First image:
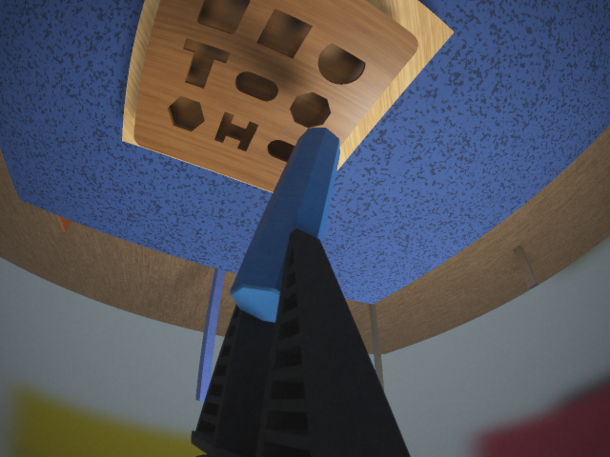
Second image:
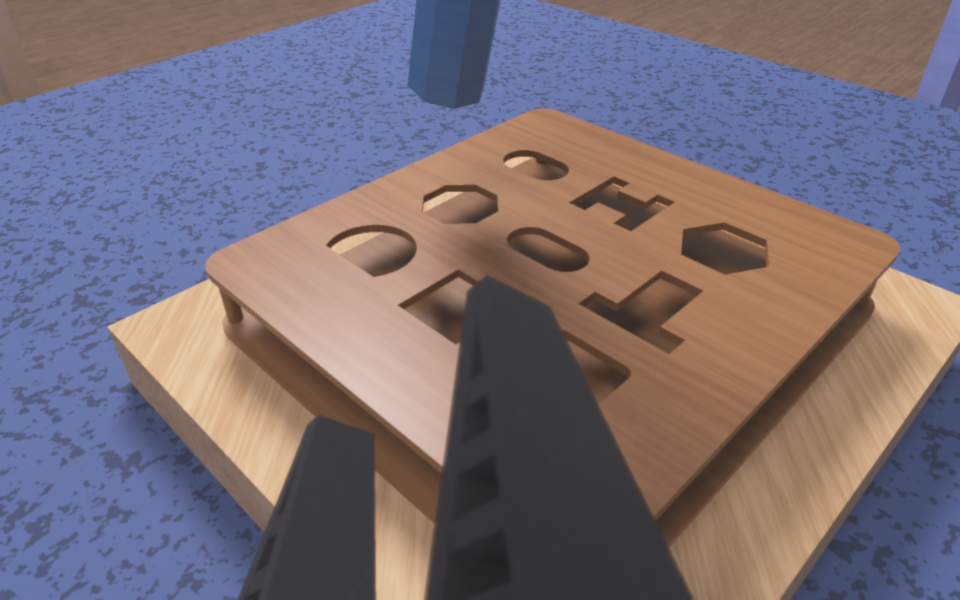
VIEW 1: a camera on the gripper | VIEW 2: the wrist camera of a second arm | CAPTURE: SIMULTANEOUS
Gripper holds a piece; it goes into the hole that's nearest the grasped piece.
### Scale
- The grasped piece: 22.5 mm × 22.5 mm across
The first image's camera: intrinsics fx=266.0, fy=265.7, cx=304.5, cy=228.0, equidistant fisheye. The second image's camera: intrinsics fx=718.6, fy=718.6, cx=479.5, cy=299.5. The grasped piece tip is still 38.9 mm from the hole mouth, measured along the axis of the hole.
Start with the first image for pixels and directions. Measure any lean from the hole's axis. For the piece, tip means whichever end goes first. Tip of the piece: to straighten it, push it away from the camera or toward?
Toward
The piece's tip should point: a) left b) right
a
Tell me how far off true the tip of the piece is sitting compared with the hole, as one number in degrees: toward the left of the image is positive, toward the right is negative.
-11°
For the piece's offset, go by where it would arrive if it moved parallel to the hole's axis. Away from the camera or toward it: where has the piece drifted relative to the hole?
Away from it
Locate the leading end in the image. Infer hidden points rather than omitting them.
(319, 145)
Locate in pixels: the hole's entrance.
(310, 110)
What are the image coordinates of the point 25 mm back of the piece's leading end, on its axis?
(311, 170)
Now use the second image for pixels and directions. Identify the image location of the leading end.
(446, 88)
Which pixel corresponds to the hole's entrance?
(460, 203)
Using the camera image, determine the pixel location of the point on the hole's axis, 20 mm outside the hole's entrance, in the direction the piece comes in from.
(458, 149)
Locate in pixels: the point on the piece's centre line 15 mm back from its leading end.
(452, 42)
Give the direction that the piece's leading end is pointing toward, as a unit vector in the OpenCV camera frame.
[-0.16, 0.68, 0.71]
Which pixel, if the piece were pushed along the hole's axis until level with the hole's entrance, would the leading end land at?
(450, 198)
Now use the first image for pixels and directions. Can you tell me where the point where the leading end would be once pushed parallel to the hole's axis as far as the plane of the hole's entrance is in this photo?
(317, 113)
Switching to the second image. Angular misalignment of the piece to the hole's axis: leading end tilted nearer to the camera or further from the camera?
further
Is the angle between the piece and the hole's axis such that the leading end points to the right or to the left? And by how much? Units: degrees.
9 degrees left
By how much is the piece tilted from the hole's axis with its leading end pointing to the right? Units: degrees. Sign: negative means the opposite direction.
-9
